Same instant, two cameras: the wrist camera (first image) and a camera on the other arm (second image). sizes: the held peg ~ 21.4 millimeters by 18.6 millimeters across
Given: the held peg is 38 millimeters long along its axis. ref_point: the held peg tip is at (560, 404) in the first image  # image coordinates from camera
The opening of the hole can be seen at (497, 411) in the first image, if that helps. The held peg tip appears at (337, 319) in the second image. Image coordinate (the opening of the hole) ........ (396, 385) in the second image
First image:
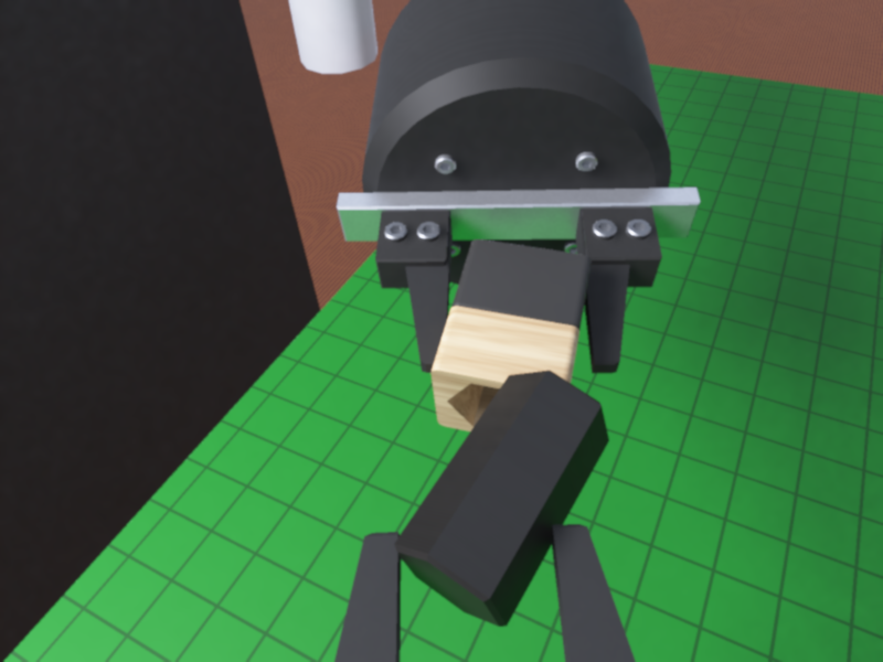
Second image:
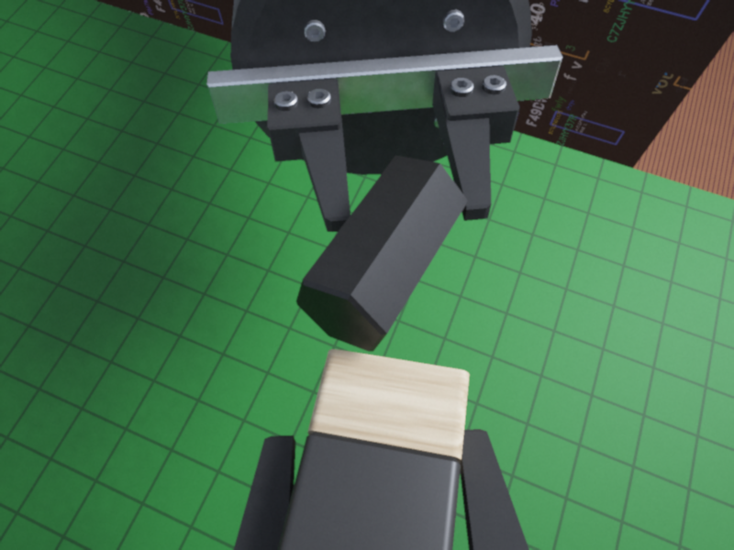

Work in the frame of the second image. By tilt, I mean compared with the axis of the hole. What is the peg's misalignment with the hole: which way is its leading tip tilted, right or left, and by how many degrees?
Left, 18 degrees
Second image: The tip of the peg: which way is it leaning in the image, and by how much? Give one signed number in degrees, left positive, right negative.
18°
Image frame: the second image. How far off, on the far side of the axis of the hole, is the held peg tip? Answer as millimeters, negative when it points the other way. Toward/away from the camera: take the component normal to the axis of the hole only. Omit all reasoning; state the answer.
-14
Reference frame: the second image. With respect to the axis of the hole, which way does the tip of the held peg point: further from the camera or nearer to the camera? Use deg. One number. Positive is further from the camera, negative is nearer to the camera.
2
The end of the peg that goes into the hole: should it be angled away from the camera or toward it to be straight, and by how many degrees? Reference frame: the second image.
Toward the camera, 2°
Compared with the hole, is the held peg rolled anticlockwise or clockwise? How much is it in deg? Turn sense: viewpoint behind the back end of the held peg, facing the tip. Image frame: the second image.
clockwise, 13°
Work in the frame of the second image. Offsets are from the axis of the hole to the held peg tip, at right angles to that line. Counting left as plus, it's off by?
14 mm
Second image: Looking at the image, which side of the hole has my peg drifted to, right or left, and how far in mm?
Left, 14 mm
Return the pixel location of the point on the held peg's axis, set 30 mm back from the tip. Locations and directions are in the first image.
(474, 543)
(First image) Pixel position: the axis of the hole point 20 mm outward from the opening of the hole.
(476, 500)
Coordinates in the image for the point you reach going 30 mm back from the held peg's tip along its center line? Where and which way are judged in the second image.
(408, 214)
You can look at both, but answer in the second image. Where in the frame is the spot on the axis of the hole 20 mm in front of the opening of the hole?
(410, 304)
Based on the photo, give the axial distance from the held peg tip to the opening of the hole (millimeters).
4 mm
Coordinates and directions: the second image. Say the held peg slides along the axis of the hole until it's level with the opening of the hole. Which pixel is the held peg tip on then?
(332, 339)
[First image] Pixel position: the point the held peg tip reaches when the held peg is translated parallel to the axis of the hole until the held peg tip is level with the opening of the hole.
(564, 383)
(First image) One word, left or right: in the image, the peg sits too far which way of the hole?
right
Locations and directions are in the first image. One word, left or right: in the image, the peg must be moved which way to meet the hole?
left
